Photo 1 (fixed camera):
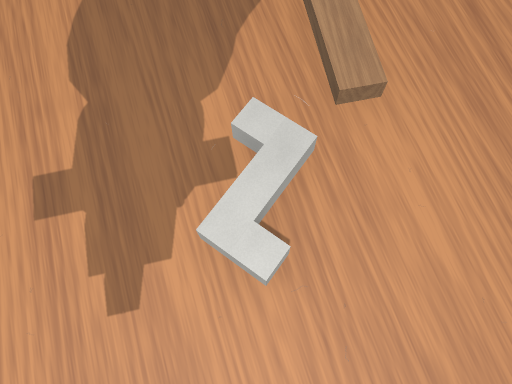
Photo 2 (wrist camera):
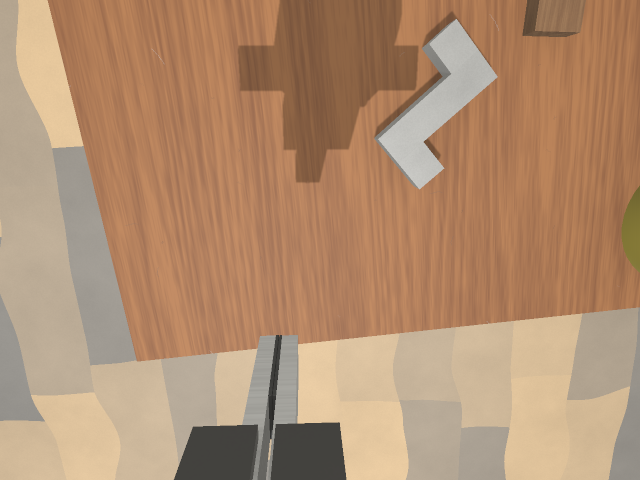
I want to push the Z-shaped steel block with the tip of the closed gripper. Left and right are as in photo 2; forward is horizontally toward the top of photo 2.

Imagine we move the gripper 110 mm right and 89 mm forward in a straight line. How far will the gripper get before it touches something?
All the way
